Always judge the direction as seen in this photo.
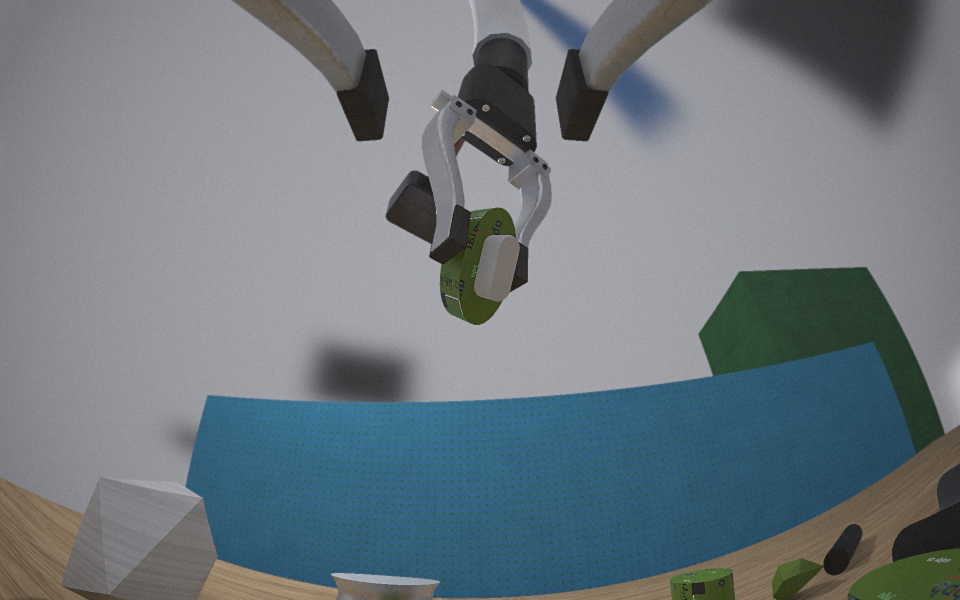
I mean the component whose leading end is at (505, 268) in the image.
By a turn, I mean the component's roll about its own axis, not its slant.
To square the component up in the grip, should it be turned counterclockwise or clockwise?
clockwise
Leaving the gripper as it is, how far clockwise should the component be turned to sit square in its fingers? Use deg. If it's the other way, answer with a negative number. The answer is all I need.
+13
